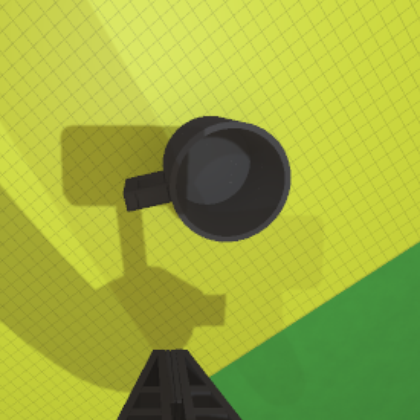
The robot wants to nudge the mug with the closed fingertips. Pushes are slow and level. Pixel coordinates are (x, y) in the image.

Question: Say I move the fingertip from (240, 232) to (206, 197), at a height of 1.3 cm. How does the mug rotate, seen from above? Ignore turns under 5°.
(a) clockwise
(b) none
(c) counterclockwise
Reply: a
